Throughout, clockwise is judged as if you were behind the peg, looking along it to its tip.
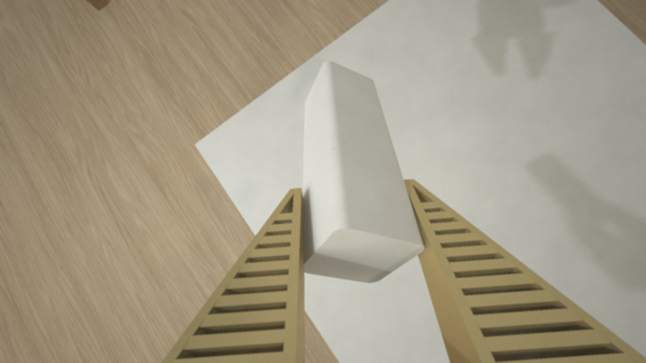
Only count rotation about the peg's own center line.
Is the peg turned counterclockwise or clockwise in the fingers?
clockwise

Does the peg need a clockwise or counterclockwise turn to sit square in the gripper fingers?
counterclockwise
